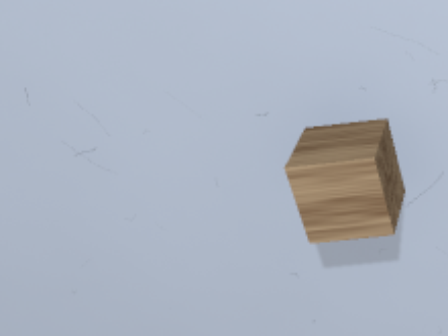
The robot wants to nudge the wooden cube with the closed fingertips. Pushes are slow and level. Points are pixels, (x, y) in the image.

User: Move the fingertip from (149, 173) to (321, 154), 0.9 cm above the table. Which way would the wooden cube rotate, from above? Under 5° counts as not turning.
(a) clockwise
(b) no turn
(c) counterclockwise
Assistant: a
